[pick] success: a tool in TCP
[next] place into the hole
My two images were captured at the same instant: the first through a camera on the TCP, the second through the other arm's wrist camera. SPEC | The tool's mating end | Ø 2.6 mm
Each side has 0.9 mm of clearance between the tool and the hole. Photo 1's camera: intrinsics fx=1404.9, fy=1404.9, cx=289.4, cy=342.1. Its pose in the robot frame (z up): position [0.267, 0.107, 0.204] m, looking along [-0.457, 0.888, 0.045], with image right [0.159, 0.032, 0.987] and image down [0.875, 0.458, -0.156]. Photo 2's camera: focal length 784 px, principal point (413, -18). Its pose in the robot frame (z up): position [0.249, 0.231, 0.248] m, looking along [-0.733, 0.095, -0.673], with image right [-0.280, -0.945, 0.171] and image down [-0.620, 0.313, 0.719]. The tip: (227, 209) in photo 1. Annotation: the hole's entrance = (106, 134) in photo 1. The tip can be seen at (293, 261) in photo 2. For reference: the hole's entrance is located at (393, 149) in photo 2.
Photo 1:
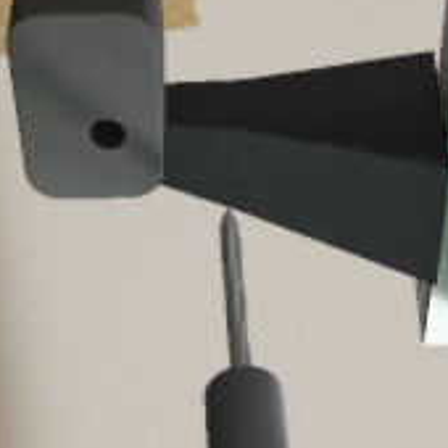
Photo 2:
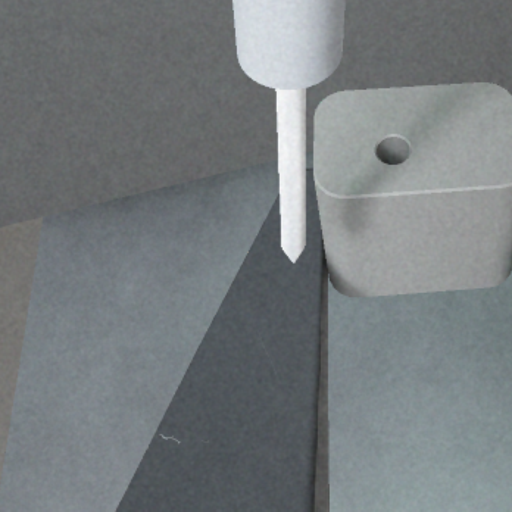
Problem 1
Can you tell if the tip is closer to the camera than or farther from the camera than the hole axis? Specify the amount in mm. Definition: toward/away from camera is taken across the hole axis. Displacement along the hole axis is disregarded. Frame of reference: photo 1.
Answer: farther, 11.6 mm
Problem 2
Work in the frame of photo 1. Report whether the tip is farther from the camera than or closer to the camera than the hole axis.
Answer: farther
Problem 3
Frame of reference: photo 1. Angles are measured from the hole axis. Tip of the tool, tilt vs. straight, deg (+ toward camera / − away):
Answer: -6°
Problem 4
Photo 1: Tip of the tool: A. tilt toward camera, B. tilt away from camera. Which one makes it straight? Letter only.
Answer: A
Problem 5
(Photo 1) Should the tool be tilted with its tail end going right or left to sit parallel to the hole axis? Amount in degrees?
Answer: left, 1°
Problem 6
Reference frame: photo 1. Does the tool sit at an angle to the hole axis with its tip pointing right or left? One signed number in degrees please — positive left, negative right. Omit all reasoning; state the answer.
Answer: +1
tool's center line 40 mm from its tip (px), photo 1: (245, 416)
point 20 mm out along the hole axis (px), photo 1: (100, 240)
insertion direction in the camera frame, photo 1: [-0.05, -0.71, 0.70]
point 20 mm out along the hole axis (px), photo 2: (389, 43)
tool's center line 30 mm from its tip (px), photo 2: (291, 97)
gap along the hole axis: 0.2 mm
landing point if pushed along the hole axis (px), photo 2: (293, 262)
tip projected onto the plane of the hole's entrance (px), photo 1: (227, 208)
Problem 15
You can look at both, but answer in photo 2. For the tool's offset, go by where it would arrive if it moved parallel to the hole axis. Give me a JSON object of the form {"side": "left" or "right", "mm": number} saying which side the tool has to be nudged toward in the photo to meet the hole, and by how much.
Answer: {"side": "right", "mm": 13.5}
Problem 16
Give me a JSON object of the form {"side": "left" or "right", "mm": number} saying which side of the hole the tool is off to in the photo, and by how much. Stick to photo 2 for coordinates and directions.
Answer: {"side": "left", "mm": 13.5}
